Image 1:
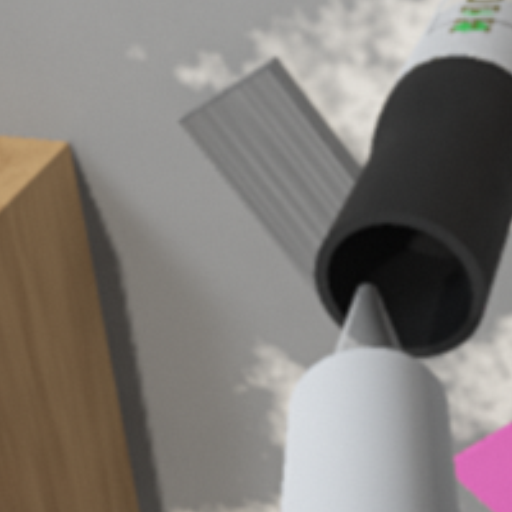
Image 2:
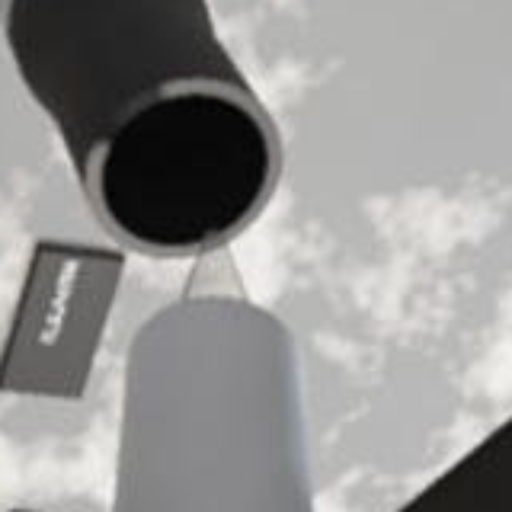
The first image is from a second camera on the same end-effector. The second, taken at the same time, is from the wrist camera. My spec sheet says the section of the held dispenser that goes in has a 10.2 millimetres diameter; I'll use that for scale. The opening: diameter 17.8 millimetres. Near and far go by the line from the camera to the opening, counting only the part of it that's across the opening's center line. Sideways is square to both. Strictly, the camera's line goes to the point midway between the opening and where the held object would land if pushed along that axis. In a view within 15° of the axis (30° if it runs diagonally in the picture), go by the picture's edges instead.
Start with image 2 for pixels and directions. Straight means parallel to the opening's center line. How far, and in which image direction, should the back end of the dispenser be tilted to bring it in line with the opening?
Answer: 15° to the right

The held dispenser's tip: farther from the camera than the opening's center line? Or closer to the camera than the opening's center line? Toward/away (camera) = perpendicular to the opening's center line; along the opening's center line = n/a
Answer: Farther
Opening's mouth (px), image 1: (399, 287)
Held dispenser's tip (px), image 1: (367, 291)
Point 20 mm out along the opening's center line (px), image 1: (352, 398)
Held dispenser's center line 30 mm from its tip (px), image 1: (370, 477)
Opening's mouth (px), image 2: (185, 171)
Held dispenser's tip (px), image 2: (215, 239)
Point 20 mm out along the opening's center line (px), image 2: (242, 277)
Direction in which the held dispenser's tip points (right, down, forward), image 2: [0.06, -0.41, 0.91]
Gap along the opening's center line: 6.9 mm
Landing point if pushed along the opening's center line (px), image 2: (196, 205)
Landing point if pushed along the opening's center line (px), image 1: (383, 258)

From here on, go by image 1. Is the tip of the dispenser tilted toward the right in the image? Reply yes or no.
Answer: no

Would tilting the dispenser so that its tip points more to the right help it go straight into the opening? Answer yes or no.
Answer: yes
